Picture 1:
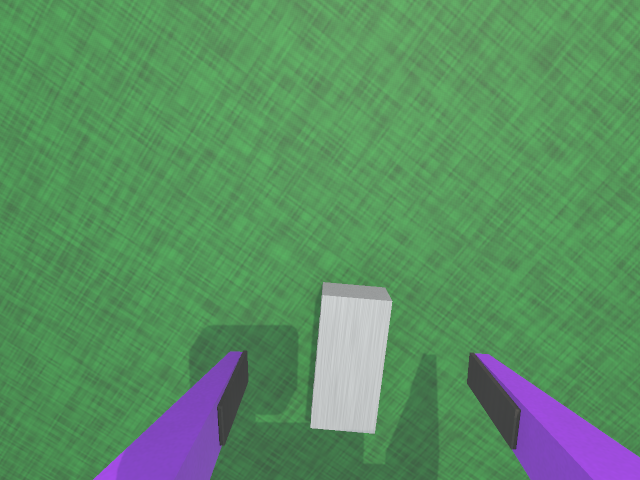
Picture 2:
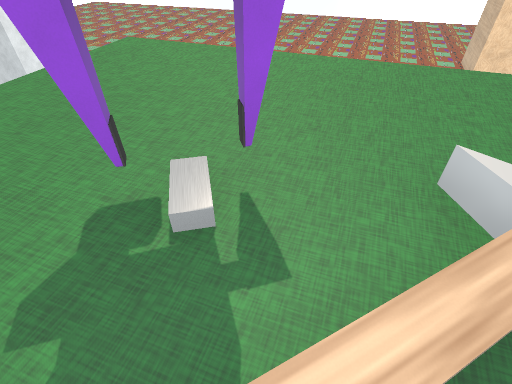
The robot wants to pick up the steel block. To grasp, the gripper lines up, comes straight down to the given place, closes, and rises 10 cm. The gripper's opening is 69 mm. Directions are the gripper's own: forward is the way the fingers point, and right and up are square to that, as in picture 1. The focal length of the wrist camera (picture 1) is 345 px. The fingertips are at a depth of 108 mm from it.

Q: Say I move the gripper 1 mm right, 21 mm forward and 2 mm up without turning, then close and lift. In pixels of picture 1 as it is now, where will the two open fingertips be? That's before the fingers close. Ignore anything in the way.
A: (263, 331) and (449, 332)

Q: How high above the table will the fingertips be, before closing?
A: 9 mm

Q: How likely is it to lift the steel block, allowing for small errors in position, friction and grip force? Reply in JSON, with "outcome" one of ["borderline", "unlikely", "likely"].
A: {"outcome": "likely"}
